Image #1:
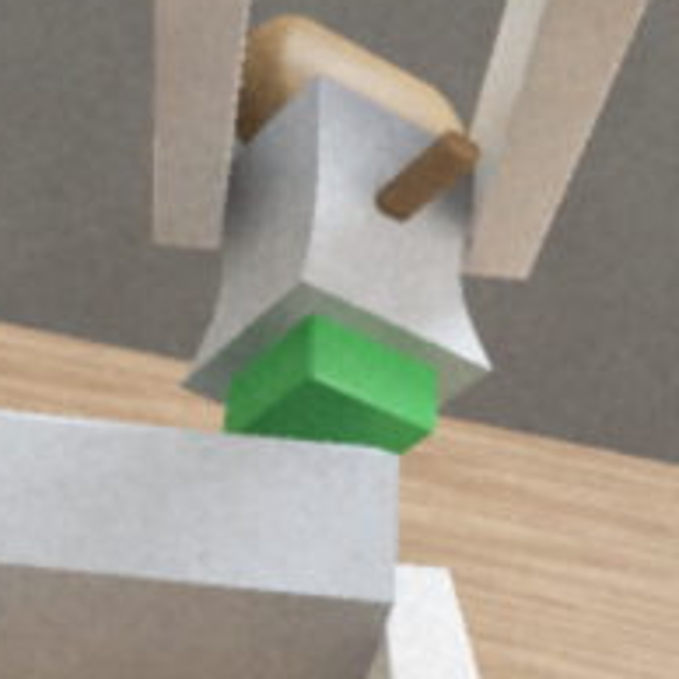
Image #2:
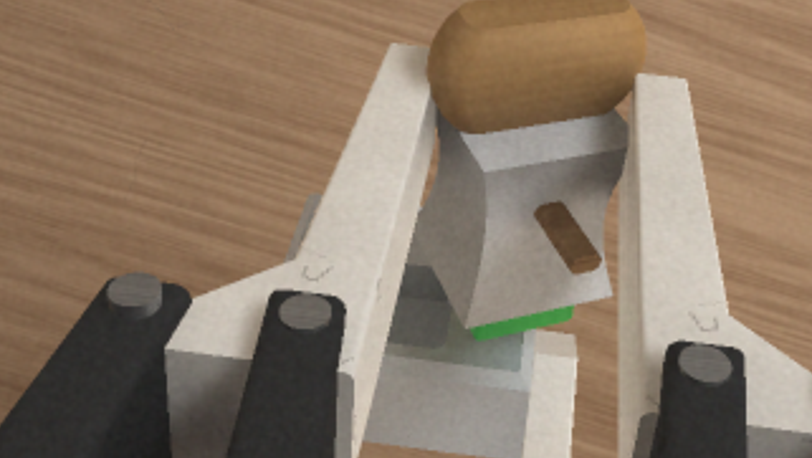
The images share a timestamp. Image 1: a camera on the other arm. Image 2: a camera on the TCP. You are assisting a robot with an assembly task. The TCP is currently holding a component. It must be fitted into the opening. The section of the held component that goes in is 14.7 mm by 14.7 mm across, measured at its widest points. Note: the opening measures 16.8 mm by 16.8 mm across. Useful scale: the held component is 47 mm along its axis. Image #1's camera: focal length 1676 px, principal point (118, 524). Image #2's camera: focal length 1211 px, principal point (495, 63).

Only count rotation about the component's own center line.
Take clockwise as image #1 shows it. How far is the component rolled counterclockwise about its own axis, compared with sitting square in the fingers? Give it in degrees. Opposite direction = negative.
-28

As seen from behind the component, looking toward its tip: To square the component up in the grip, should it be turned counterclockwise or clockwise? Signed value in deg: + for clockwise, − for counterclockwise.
28
